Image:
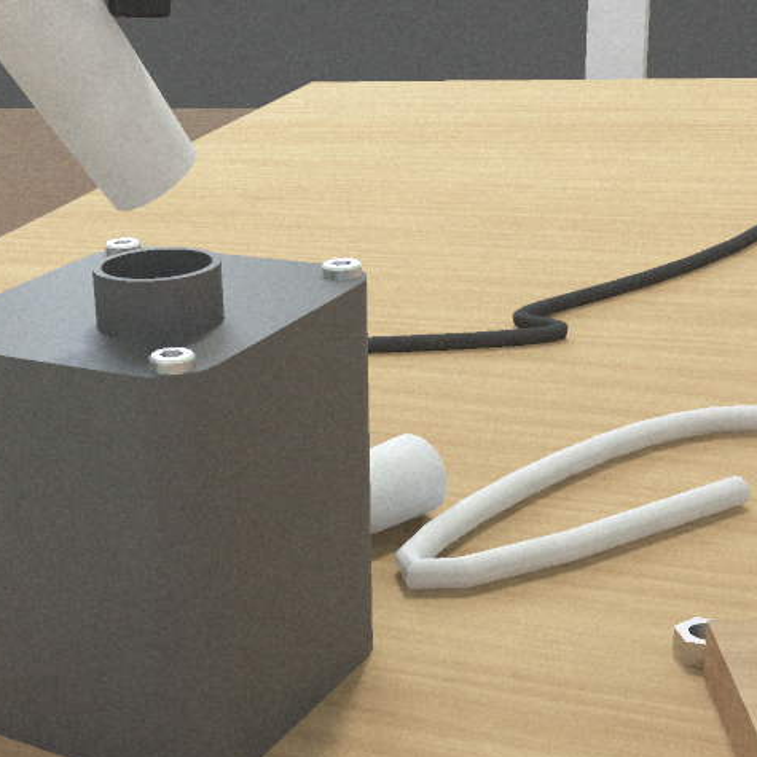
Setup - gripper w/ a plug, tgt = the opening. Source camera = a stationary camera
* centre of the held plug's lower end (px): [154, 178]
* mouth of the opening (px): [156, 263]
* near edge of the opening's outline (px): [157, 278]
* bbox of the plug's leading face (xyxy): [113, 146, 196, 211]
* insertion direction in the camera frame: [0.09, 0.93, 0.37]
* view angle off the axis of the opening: 75 deg
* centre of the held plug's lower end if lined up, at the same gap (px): [150, 175]
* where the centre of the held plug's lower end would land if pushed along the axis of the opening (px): [160, 267]
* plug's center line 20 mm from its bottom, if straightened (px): [145, 45]
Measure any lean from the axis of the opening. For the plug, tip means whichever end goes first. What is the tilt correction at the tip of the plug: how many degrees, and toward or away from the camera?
12° toward the camera
